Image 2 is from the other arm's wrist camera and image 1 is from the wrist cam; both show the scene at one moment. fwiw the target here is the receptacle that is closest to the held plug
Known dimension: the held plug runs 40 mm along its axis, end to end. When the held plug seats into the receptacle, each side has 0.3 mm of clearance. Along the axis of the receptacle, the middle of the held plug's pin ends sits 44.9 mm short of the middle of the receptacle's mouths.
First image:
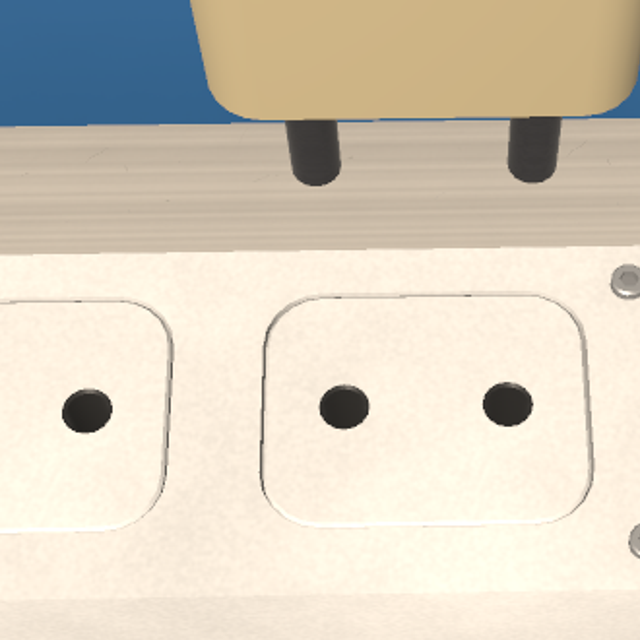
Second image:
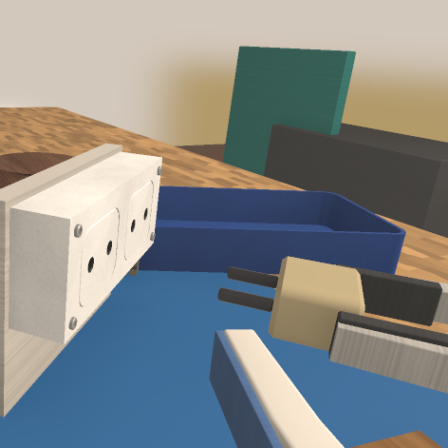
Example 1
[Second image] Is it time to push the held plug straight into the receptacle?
Yes. It's lined up and straight, so guide it straight in.

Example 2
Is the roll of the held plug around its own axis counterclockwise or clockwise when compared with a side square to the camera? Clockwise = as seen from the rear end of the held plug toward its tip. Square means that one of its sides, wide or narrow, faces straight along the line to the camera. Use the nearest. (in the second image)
Counterclockwise
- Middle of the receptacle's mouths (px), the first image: (426, 405)
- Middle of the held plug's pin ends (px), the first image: (424, 167)
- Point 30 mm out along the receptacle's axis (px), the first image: (422, 261)
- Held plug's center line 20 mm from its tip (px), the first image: (421, 5)
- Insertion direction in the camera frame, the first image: [0.00, 0.38, 0.93]
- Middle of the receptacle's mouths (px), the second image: (100, 255)
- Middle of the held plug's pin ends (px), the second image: (223, 282)
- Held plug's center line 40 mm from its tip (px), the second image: (355, 310)
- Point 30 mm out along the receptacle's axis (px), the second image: (180, 273)
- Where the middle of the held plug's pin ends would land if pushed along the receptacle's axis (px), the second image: (100, 255)
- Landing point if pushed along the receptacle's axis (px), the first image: (428, 406)
